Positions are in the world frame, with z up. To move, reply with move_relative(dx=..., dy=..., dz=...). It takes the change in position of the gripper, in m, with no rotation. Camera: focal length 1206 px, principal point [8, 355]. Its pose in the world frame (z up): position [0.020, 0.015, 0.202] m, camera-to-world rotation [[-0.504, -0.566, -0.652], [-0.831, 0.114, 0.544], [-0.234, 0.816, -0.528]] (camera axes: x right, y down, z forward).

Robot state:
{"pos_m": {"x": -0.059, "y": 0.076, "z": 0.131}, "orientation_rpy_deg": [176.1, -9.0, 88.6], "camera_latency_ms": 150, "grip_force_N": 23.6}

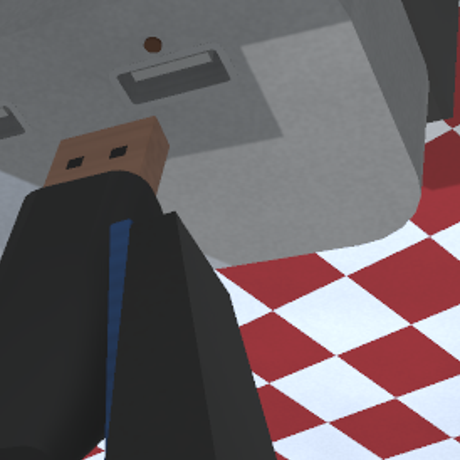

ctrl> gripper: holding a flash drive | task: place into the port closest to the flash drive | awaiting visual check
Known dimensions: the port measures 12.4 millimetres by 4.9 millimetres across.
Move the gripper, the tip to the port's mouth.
move_relative(dx=0.000, dy=-0.006, dz=-0.008)

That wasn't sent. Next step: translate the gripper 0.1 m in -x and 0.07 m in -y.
move_relative(dx=-0.100, dy=-0.070, dz=0.000)
